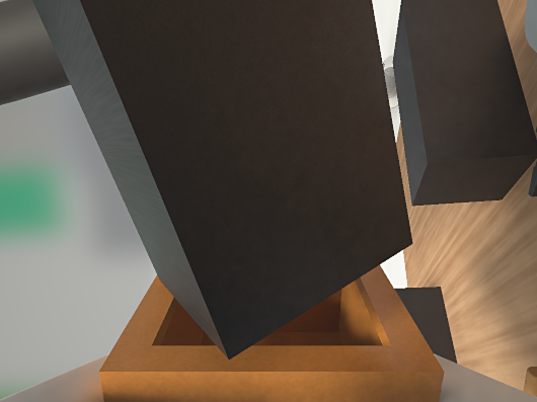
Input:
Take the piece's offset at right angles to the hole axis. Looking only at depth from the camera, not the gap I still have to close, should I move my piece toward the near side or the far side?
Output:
Toward the far side.

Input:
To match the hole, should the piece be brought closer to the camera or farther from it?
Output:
Farther

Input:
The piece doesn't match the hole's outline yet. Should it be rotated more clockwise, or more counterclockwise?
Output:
It should be rotated more clockwise.

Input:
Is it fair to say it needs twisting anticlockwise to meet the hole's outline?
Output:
No

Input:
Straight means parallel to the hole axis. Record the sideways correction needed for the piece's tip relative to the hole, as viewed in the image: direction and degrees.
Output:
Left, 16.2°
